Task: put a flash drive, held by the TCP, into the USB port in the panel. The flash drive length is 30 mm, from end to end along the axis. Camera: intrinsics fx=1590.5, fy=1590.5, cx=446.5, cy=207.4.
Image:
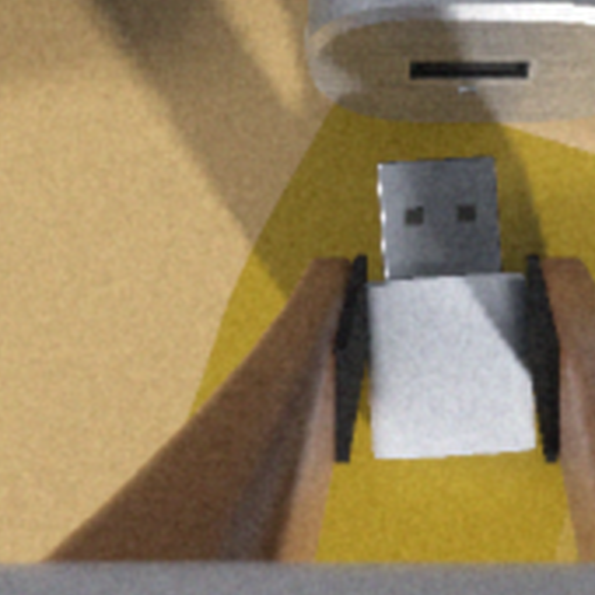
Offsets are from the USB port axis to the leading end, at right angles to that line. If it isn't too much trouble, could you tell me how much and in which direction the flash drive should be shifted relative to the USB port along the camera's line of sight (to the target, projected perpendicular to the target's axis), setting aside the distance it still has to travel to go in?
3 mm toward the camera

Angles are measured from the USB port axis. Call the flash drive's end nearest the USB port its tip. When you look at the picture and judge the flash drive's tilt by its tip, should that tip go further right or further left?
The tip should go further right.

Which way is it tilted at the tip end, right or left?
left

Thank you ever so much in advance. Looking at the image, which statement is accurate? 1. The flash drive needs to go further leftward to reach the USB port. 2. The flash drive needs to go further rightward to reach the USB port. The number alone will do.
2

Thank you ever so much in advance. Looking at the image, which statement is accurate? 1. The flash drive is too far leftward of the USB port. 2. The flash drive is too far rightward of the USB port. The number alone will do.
1

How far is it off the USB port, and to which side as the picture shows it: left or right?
3 mm to the left

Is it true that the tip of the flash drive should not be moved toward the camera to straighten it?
Yes
